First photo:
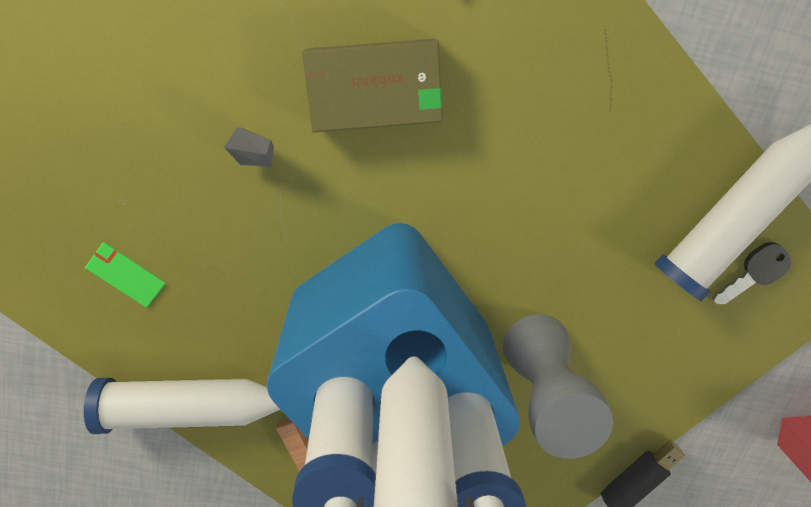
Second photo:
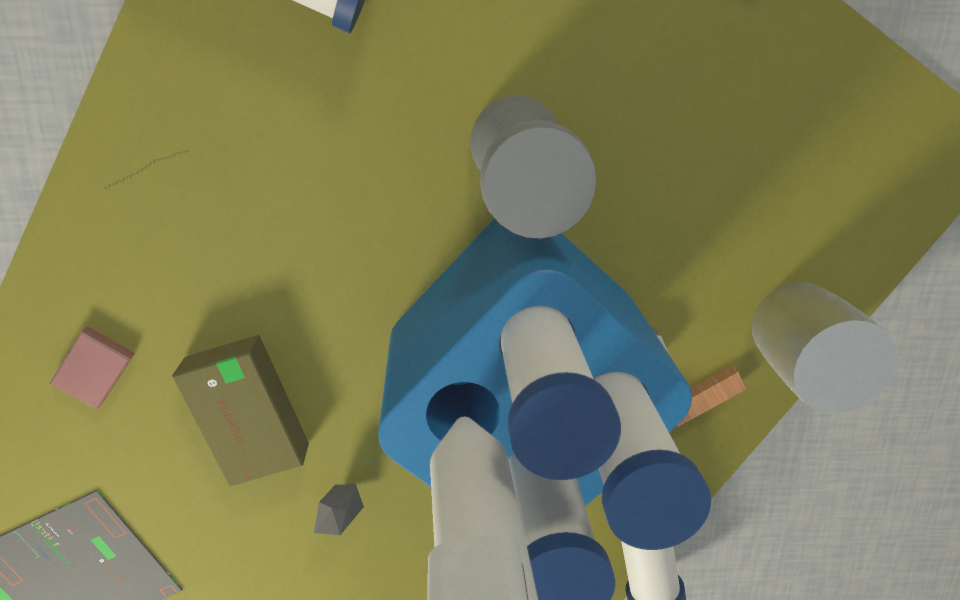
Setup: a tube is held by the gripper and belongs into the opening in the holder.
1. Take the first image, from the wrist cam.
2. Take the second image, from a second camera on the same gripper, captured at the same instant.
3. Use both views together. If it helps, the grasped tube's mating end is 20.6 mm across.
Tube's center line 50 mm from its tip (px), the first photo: (415, 467)
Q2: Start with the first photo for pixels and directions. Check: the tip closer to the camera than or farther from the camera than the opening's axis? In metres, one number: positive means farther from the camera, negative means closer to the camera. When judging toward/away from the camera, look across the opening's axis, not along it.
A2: -0.0002
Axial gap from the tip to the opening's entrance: 0.0036 m
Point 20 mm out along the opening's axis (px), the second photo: (466, 453)
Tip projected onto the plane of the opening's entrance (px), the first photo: (413, 357)
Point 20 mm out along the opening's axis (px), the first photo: (419, 391)
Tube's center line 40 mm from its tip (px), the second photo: (476, 519)
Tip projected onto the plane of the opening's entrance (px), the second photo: (463, 417)
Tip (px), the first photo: (413, 363)
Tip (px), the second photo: (464, 424)
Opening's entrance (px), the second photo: (463, 414)
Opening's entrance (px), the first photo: (416, 357)
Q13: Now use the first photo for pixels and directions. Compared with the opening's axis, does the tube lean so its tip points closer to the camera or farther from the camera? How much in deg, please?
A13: Closer, 1°
